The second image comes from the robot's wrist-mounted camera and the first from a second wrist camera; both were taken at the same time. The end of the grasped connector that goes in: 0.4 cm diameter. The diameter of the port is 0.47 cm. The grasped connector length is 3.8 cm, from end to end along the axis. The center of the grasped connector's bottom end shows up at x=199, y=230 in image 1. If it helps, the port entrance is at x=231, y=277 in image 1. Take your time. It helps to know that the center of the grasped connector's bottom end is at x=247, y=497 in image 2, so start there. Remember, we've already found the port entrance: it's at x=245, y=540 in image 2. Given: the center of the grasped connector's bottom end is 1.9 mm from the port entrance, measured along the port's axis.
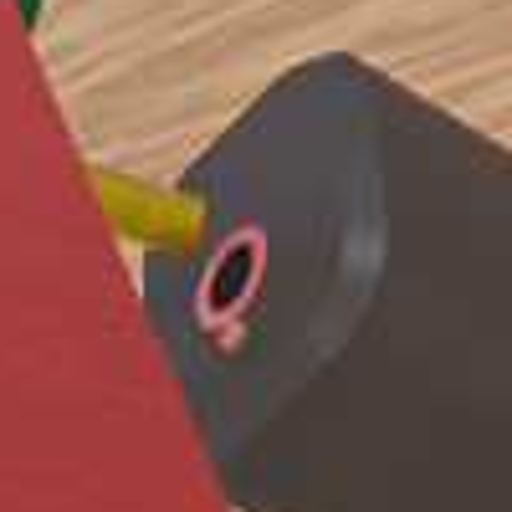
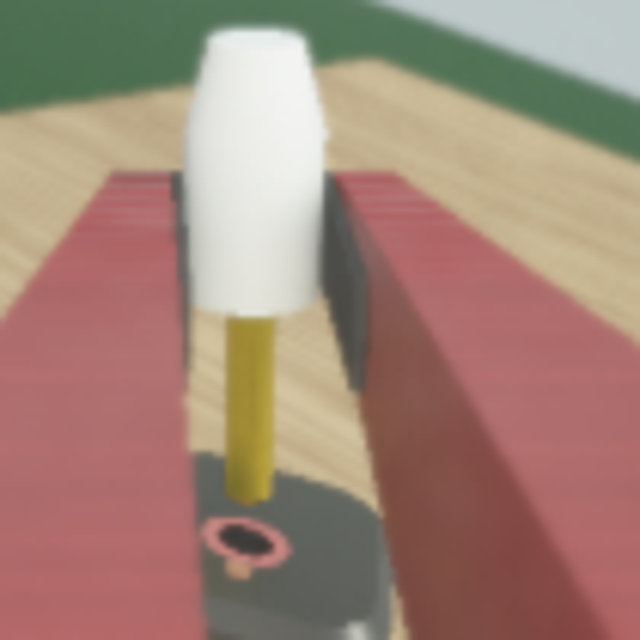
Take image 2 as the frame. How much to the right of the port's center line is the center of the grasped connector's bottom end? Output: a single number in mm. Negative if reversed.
-0.7

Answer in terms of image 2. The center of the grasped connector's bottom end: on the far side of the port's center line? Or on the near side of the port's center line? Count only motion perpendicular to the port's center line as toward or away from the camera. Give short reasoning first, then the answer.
Image 2: tip at x=247, y=497, port at x=245, y=540
Image 1: tip at x=199, y=230, port at x=231, y=277
Let g be the gap along the axis, d the offset away from image 2's camera, and s the offset to the right in image 2
s ≈ -0.7 mm
In image 2 it looks 3.4 mm out along the axis: 0.88 g + 0.48 d = 3.4
In image 1 it looks -1.6 mm across the axis (down is positive): -0.6 d - 0.8 s = -1.6
Solving: g = 1.9 mm, d = 3.6 mm
So: Far side
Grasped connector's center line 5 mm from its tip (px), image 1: x=129, y=207
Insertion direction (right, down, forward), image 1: [0.78, 0.52, 0.33]
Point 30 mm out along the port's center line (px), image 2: x=337, y=198
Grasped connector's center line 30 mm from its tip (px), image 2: x=254, y=145
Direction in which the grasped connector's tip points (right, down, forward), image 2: [0.00, 0.96, 0.29]
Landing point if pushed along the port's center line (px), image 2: x=242, y=517
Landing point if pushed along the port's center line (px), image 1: x=222, y=243

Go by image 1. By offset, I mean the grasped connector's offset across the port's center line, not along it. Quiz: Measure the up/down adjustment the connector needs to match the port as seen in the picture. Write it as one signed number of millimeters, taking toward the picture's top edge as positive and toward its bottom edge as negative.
-1.6 mm

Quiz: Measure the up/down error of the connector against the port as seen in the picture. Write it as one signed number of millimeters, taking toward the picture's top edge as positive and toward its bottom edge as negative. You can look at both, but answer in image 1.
+1.6 mm
